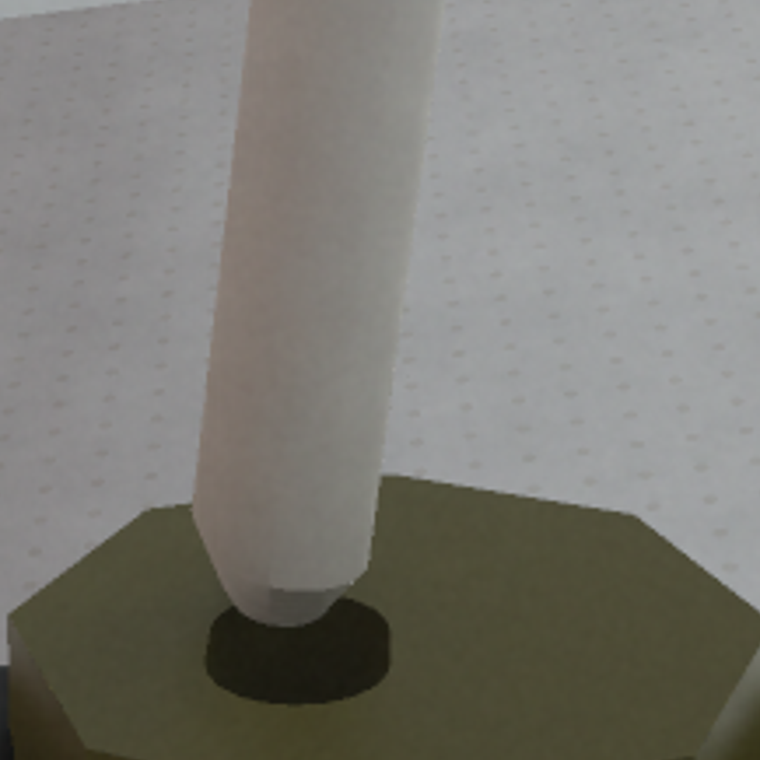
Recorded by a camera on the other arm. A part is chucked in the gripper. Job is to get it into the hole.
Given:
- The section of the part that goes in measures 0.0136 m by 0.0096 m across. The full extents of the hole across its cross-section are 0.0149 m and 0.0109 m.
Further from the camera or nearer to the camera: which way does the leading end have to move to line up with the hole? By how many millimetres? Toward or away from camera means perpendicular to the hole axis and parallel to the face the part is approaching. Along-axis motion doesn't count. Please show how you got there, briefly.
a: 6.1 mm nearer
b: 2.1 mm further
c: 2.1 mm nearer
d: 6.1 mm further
Leading end at (272, 591), hole at (298, 646)
Gap along the axis ≈ 0.7 mm
Pushed straight in, it lands at (272, 602)
Its miss has a component of 43.8 px further from the camera
Scale that way ≈ 7.23 px/mm
Offset = 43.8 / 7.23 = 6.1 mm
So: a

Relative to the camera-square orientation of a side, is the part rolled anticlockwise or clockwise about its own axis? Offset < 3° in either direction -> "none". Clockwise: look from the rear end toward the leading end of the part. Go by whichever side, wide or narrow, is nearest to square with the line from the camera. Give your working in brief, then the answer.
Across its leading end, its midline runs from (228, 595) to (315, 587)
Square to the camera, that would run from (226, 585) to (318, 596)
So it's rolled about 24° anticlockwise
So: anticlockwise

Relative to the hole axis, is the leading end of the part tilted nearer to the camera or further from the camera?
further

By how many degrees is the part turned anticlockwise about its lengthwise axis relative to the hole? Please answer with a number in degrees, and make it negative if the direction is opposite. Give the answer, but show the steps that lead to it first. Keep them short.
Across its leading end, its midline runs from (228, 595) to (315, 587)
Matched to the hole, that would run from (226, 585) to (318, 596)
So it's rolled about 23° anticlockwise
So: +23

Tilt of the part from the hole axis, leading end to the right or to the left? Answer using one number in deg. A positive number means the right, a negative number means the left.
-6

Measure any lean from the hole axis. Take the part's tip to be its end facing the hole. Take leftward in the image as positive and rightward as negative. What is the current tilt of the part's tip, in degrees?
6°

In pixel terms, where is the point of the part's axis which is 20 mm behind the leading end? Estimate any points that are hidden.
(309, 293)

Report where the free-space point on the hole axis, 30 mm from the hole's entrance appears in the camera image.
(300, 156)

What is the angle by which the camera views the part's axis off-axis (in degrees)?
60

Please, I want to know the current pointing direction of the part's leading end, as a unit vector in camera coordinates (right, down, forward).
[-0.12, 0.96, 0.26]

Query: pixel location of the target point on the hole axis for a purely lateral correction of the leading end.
(299, 634)
